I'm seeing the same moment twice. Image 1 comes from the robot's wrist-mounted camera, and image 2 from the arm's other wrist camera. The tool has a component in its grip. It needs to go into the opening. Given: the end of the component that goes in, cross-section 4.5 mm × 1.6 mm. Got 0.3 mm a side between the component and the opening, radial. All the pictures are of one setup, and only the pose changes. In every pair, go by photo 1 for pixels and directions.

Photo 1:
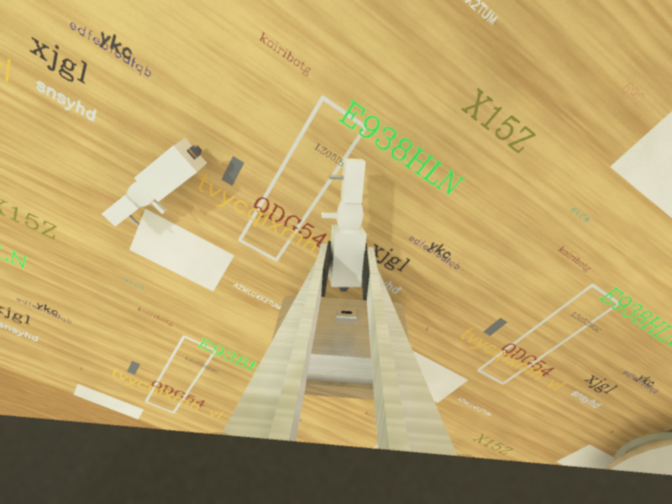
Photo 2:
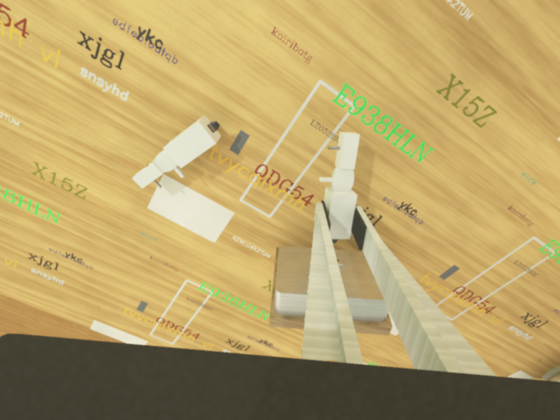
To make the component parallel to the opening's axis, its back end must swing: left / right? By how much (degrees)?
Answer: Left, 0.9°
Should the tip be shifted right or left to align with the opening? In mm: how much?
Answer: Right, 2.1 mm
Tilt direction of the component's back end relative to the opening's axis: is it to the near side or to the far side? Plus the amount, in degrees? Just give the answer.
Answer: Far side, 10.9°

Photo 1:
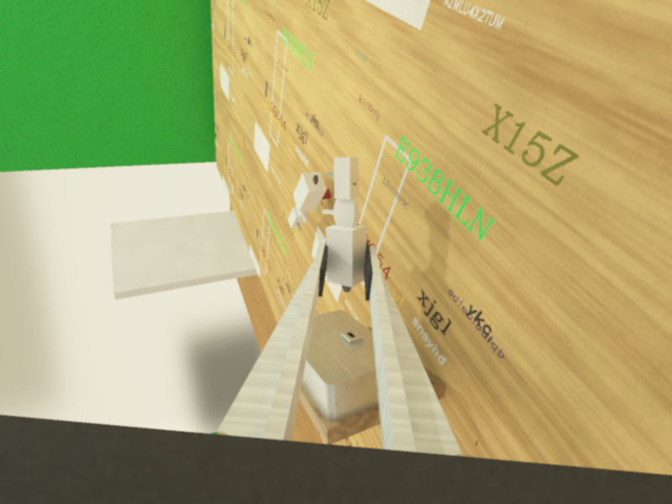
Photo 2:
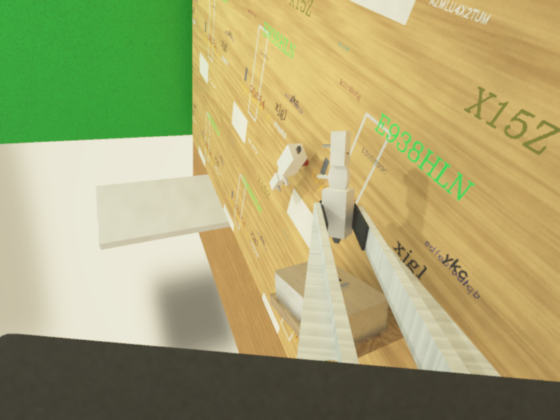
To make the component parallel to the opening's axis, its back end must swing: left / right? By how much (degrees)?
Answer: Left, 1.9°
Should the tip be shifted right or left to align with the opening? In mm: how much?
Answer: Right, 1.4 mm
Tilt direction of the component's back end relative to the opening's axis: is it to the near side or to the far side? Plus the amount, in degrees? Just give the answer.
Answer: Far side, 0.7°

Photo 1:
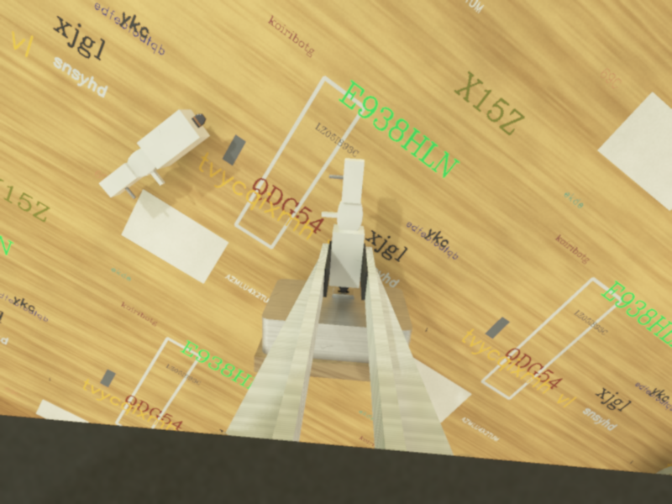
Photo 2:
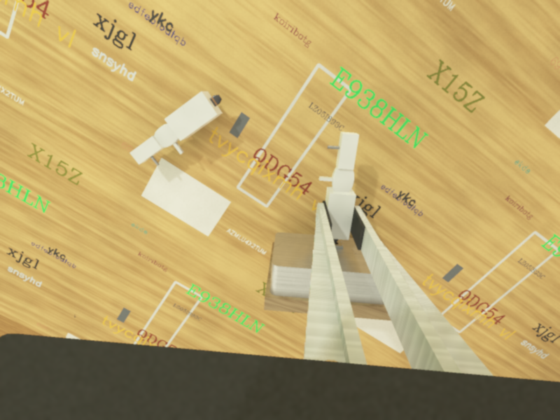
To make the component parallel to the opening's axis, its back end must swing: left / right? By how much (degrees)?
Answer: 0.0°
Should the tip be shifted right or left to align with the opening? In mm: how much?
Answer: 0.0 mm
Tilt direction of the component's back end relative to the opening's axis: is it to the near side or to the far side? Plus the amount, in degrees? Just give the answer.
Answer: 0.0°

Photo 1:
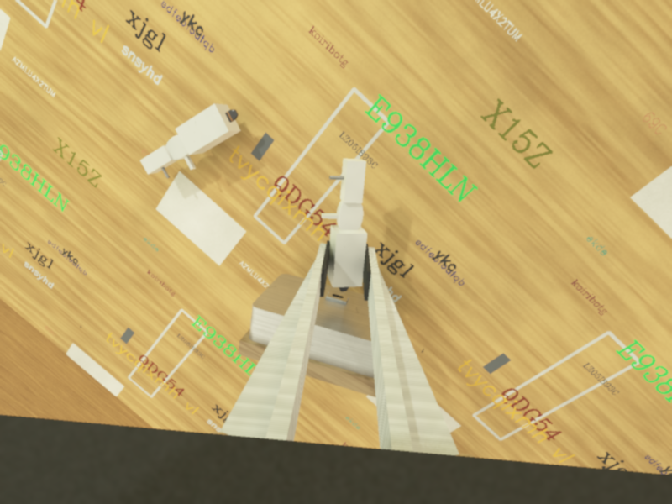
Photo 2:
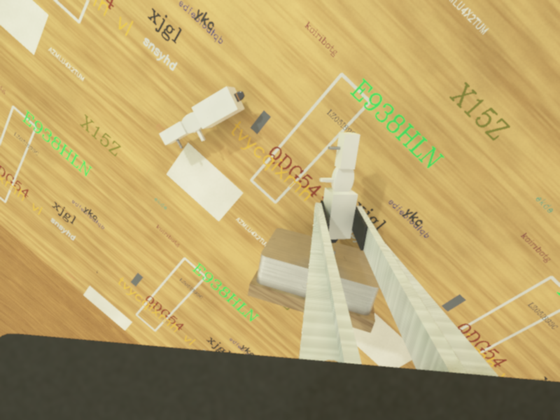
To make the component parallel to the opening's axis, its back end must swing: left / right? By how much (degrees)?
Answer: Right, 6.3°
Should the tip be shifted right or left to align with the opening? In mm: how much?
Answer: Left, 2.0 mm
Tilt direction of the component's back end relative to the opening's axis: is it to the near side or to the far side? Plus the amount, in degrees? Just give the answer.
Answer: Near side, 0.1°

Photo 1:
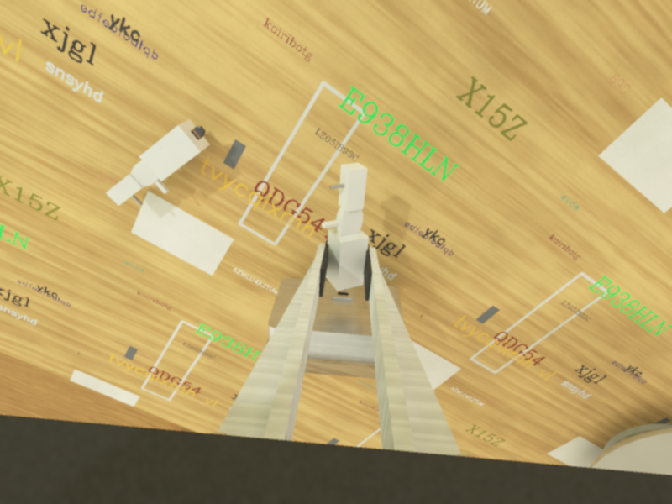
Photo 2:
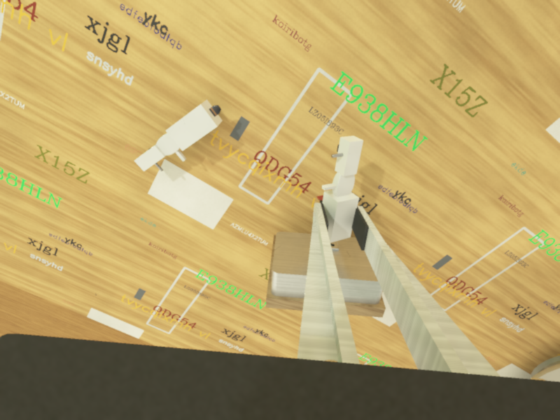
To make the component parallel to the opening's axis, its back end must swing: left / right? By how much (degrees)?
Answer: 0.0°
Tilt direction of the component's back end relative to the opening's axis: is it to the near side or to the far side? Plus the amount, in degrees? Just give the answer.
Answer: 0.0°

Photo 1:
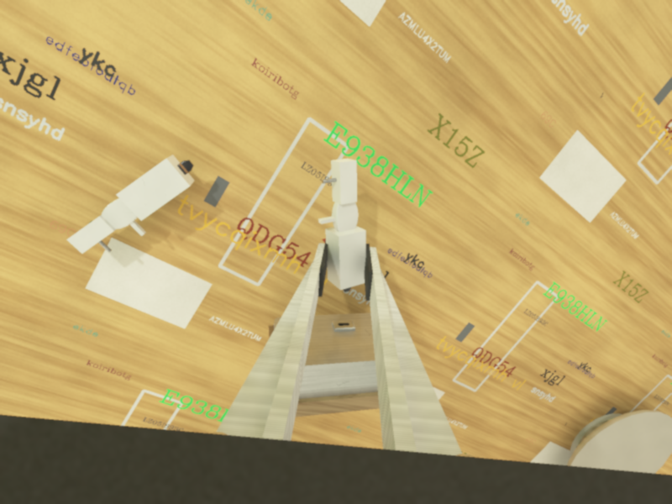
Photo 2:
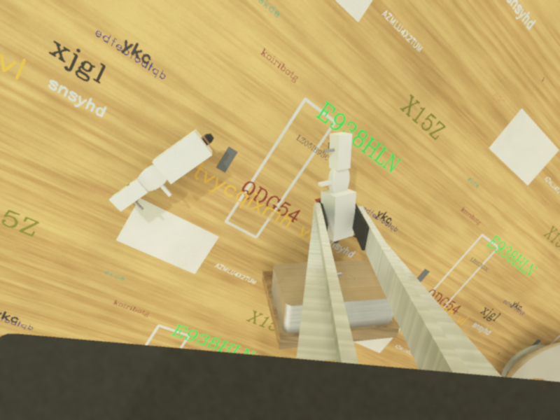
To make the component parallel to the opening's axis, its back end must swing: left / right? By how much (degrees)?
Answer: Right, 5.7°
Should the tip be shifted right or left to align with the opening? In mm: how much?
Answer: Left, 0.1 mm
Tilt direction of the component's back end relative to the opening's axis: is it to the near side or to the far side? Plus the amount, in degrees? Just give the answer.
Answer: Near side, 1.6°
